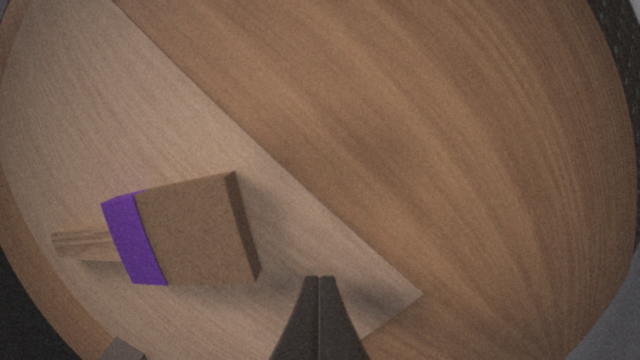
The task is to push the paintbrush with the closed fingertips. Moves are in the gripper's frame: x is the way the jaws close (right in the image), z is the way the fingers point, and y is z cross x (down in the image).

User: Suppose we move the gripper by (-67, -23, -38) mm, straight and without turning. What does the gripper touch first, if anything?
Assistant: Nothing
